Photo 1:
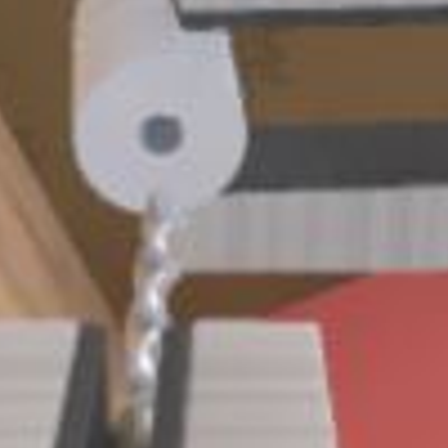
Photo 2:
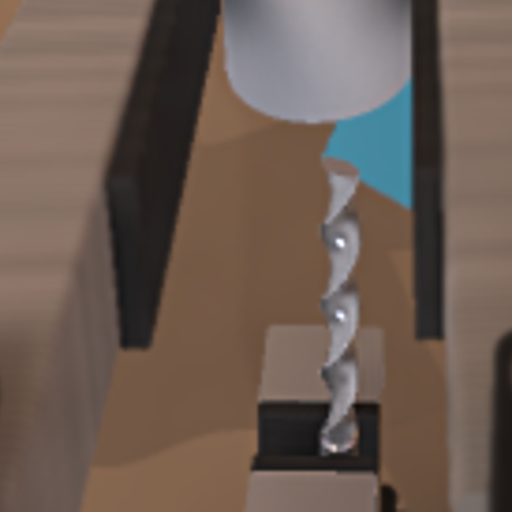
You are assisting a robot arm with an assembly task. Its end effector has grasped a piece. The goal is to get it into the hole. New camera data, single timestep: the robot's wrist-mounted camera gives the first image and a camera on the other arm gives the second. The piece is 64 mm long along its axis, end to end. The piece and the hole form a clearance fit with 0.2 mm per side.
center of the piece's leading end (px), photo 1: (166,206)
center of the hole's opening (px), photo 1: (160,137)
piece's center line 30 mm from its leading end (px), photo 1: (143,387)
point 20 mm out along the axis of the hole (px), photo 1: (171,241)
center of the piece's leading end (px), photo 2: (340,167)
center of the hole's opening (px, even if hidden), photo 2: (321,58)
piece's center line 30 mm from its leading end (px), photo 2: (339,396)
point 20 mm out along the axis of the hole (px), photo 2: (330,246)
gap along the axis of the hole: 11.4 mm
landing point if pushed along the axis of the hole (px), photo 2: (335,57)
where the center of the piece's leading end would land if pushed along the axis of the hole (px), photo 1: (160,148)

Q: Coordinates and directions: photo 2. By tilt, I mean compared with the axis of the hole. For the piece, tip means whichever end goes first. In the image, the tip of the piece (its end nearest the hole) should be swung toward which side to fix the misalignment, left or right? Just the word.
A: left

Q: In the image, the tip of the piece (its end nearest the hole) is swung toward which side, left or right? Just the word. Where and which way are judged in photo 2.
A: right

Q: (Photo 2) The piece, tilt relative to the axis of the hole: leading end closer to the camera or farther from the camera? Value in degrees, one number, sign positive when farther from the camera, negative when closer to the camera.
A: -6

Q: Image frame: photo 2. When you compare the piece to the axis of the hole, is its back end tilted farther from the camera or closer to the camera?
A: farther
